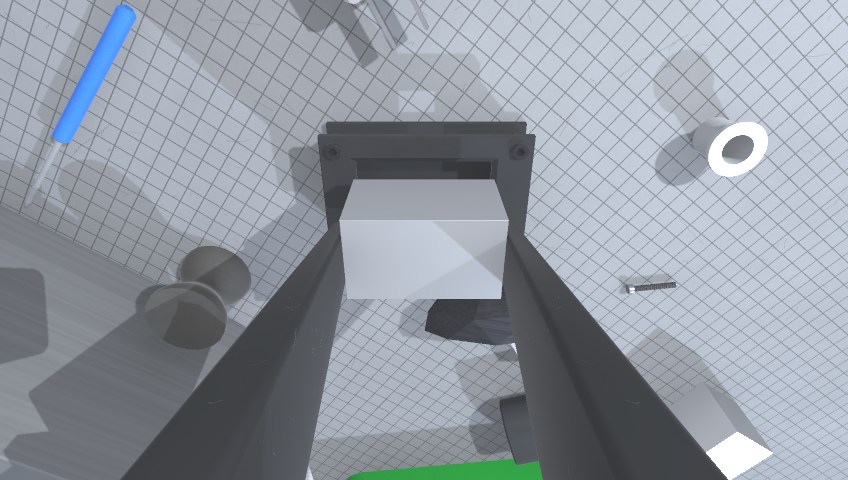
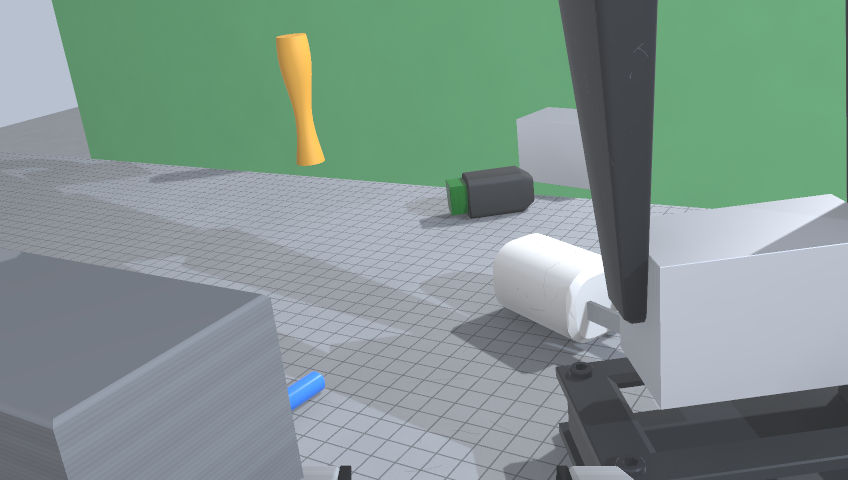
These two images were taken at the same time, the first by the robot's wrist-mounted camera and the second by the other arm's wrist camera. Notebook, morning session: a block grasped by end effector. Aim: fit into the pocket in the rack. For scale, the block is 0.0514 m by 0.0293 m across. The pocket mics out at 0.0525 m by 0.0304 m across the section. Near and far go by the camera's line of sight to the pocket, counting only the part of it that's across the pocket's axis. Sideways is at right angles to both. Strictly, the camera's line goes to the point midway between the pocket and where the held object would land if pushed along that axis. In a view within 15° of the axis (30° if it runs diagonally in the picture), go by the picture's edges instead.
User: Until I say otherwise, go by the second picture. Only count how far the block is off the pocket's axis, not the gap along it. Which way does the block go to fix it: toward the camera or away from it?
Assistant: Away from the camera, 1.9 mm.

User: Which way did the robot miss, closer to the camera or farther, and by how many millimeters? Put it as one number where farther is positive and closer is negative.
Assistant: -1.9 mm

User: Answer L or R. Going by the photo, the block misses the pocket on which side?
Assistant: R

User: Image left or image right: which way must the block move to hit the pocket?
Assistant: Image left

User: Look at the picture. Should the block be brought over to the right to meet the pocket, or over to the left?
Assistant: left
